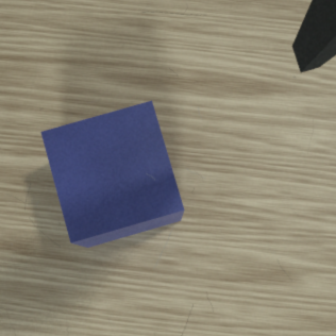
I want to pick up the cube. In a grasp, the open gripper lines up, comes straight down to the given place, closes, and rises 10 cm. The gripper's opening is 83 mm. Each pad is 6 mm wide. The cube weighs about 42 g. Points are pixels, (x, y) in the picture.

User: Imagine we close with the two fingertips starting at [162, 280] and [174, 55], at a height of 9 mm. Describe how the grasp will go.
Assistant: It slips out as the fingers close.
